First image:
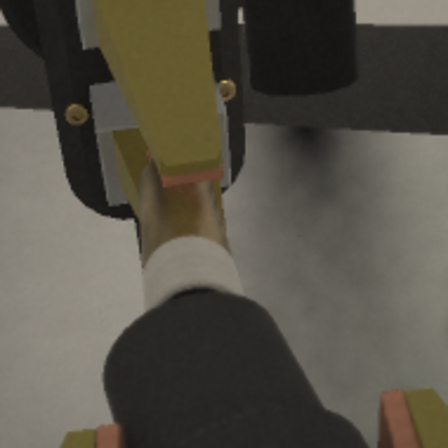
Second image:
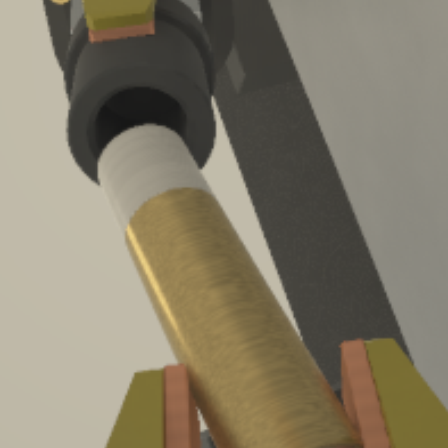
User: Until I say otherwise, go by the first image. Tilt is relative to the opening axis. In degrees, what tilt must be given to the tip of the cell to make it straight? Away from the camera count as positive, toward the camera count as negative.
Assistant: +16°
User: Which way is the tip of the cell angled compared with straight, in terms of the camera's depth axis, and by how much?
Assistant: Toward the camera, 16°
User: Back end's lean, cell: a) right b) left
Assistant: a
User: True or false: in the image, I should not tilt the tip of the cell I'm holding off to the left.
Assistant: True
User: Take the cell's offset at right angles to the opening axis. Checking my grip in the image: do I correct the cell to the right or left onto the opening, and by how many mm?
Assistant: Left, 1.8 mm
